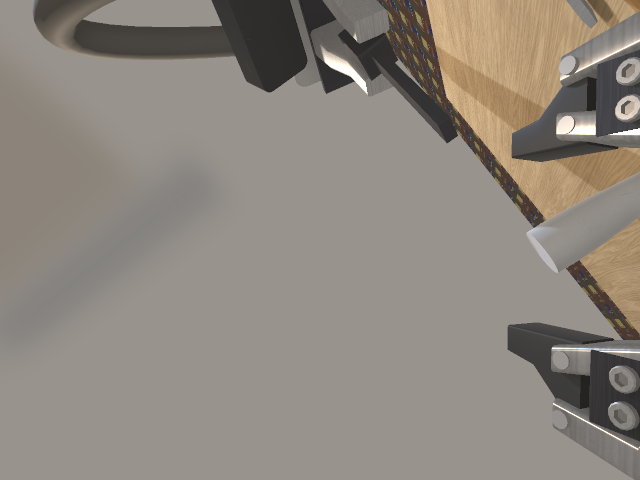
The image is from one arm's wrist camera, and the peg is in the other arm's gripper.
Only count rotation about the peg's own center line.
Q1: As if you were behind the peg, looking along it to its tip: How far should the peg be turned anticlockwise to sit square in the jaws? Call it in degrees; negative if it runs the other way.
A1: 17

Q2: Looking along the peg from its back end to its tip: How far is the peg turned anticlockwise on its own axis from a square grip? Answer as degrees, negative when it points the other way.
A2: -17

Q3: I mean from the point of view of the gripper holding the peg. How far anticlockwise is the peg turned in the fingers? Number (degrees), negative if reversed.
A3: -17
